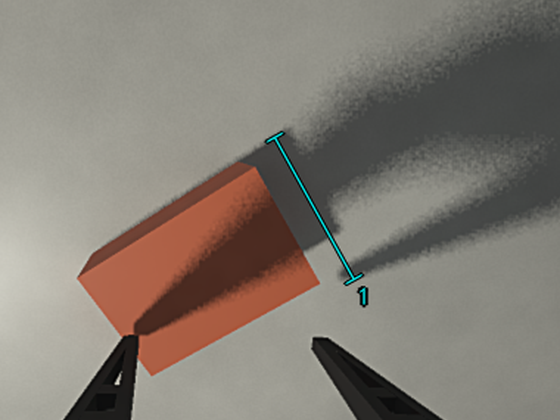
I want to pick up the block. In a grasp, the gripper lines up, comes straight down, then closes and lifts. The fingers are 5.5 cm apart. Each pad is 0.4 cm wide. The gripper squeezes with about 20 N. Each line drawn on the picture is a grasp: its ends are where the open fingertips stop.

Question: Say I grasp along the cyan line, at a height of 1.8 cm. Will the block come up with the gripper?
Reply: No
